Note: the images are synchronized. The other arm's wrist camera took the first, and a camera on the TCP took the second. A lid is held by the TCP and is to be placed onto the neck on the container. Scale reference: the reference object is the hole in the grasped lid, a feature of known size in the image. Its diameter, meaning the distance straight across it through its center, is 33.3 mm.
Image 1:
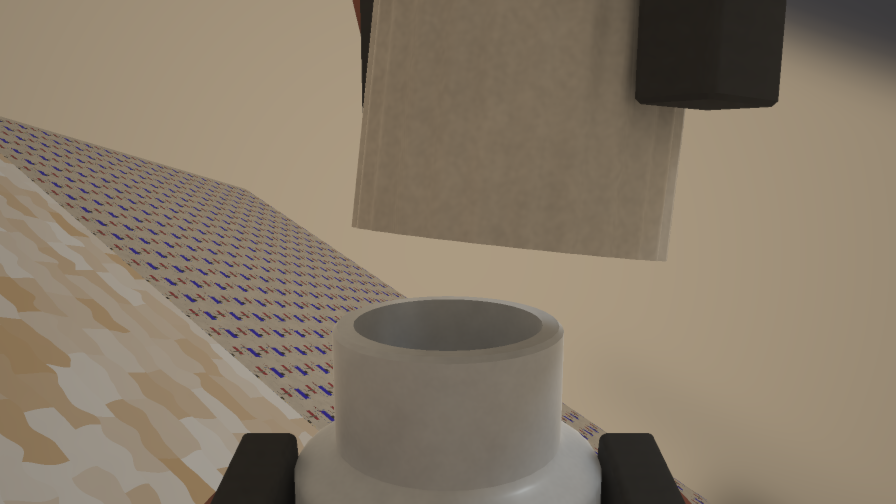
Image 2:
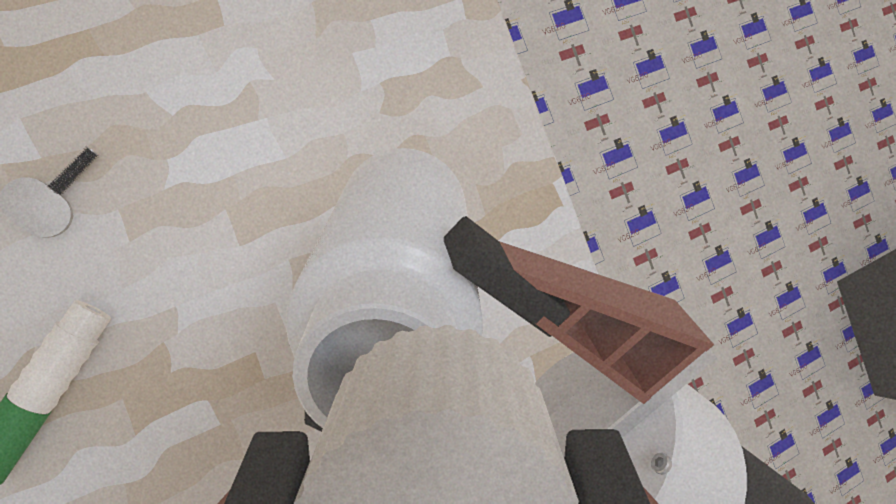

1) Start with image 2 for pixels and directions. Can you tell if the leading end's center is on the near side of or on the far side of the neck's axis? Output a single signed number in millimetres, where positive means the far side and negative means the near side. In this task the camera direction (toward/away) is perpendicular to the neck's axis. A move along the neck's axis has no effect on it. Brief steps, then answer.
Image 2: leading end at (439, 426), neck at (376, 380)
Image 1: leading end at (505, 242), neck at (448, 321)
Let g be the gap along the axis, d the offset away from image 2's camera, and s the offset to the right in image 2
s ≈ 12.0 mm
In image 2 it looks 6.2 mm out along the axis: 0.56 g + 0.83 d - 0.07 s = 6.2
In image 1 it looks 9.4 mm out along the axis: 0.96 g - 0.16 d - 0.21 s = 9.4
Solving: g = 12.4 mm, d = 0.1 mm
Answer: 0.1

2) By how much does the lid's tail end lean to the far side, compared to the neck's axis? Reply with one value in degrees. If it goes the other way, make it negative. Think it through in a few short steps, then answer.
If it were straight, the lid would be seen about 37° from end-on
It's seen about 29° from end-on
Its tail end leans 37 - 29 = 8° to the near side, so its leading end points to the far side
Answer: -8

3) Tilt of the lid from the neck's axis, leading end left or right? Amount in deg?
2° right

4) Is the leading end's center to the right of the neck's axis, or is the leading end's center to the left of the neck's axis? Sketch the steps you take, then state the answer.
Leading end at (439, 426), neck at (376, 380)
Gap along the axis ≈ 12.5 mm
Pushed straight on, it lands at (439, 385)
Its miss has a component of 62.8 px right
Scale that way ≈ 5.25 px/mm
Offset = 62.8 / 5.25 = 12.0 mm
Answer: right

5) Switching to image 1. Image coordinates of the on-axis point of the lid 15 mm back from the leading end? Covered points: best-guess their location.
(519, 118)

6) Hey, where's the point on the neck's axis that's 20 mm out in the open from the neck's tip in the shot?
(448, 177)

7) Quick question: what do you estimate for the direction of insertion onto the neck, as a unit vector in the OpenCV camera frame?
[0.00, 0.99, 0.16]

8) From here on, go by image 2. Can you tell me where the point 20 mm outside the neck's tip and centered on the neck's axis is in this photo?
(365, 450)

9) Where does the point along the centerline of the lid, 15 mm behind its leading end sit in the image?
(438, 476)

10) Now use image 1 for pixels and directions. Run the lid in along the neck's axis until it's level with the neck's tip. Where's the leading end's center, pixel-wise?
(504, 342)

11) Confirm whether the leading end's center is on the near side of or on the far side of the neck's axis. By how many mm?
9.4 mm to the near side

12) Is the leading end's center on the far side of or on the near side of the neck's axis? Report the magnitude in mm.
9.4 mm to the near side

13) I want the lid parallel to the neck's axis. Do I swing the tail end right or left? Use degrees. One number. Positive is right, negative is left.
-6
